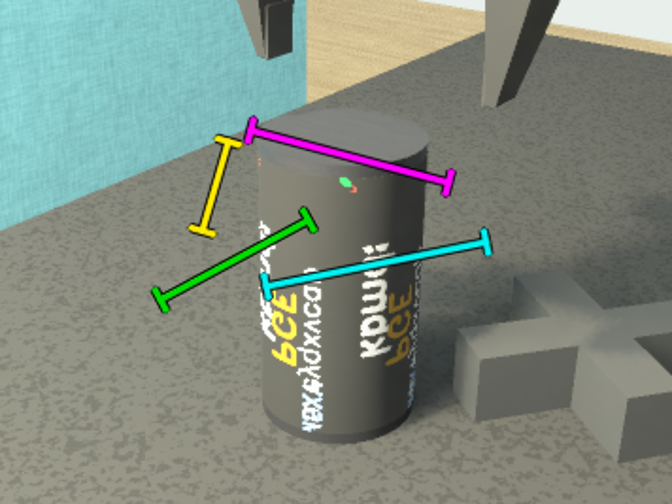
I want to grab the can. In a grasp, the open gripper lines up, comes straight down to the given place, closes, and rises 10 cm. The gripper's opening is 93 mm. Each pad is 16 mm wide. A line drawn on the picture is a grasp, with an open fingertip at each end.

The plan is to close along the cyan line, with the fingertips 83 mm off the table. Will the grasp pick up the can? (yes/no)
no
